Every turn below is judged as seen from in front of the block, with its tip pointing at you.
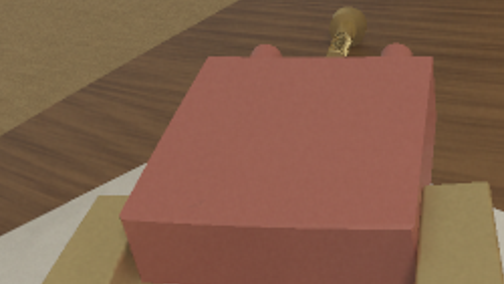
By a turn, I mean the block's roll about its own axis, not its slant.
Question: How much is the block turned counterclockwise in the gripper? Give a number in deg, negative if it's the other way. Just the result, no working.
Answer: 4
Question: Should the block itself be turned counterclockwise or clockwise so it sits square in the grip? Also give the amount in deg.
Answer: 4° clockwise
